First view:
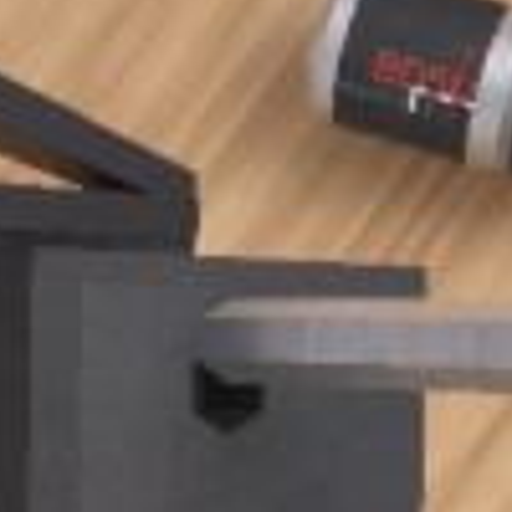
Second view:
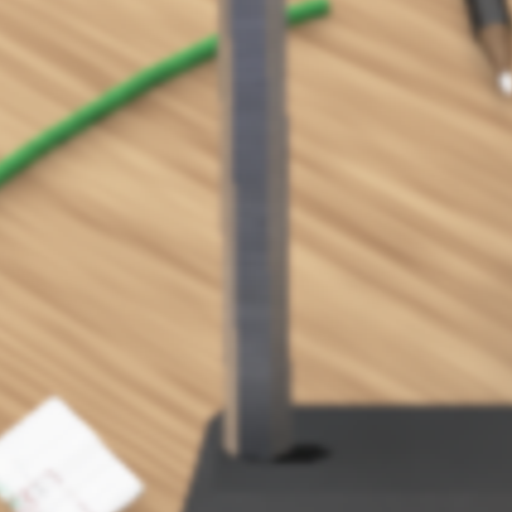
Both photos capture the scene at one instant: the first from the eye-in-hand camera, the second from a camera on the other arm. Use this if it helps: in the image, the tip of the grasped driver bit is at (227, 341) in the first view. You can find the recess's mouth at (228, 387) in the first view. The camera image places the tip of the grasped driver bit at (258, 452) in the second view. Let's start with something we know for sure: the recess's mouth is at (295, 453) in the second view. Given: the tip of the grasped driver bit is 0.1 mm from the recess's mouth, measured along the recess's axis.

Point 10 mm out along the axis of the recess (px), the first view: (322, 391)
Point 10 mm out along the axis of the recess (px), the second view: (294, 333)
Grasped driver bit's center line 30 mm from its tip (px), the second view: (253, 80)
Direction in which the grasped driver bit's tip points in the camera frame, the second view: [0.00, 0.97, 0.24]
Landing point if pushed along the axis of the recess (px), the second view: (258, 454)
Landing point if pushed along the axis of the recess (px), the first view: (226, 341)
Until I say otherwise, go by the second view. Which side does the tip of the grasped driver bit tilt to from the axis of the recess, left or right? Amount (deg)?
0 degrees
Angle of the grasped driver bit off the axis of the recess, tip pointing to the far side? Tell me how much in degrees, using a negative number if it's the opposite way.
0
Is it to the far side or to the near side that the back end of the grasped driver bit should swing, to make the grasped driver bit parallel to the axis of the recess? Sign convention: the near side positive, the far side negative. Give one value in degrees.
0
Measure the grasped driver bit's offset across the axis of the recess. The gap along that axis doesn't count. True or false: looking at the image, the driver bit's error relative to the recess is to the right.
False
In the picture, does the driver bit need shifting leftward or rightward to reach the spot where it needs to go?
It needs shifting rightward.
